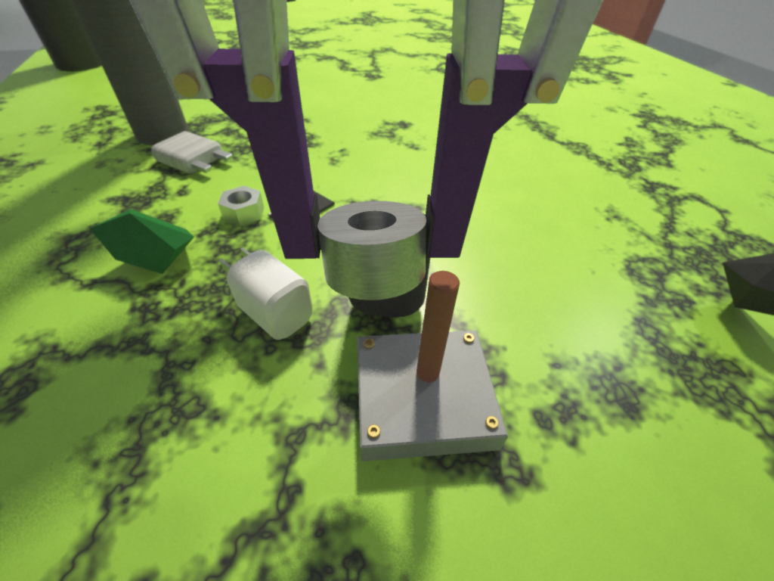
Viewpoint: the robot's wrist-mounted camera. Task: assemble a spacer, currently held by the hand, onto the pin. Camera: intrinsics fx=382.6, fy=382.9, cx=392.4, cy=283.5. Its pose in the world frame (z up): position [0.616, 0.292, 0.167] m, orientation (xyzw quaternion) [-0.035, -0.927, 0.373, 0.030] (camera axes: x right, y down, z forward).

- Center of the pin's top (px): (444, 280)
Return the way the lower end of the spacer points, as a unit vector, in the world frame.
[-0.04, 0.24, -0.97]
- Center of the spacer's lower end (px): (375, 271)
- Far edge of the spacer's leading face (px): (381, 248)
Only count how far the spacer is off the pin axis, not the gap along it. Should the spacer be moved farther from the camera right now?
Yes
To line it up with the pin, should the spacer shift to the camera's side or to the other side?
the other side
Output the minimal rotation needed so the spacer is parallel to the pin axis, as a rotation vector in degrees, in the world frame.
[-14, -2, 0]
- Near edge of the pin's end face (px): (444, 289)
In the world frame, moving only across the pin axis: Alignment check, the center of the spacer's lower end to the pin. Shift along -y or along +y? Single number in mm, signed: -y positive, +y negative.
-1
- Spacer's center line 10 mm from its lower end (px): (373, 244)
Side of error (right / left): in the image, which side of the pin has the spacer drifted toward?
Left
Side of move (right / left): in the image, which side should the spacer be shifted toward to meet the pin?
Right
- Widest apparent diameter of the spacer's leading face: 100 px
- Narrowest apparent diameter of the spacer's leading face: 51 px
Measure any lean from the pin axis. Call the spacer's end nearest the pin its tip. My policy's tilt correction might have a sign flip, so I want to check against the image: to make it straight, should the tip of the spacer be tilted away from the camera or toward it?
The tip should be tilted away from the camera.
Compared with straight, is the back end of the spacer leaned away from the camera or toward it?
Away from the camera
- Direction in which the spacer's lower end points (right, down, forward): [0.03, 0.84, 0.54]
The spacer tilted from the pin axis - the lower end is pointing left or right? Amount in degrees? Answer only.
4° right
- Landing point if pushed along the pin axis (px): (375, 280)
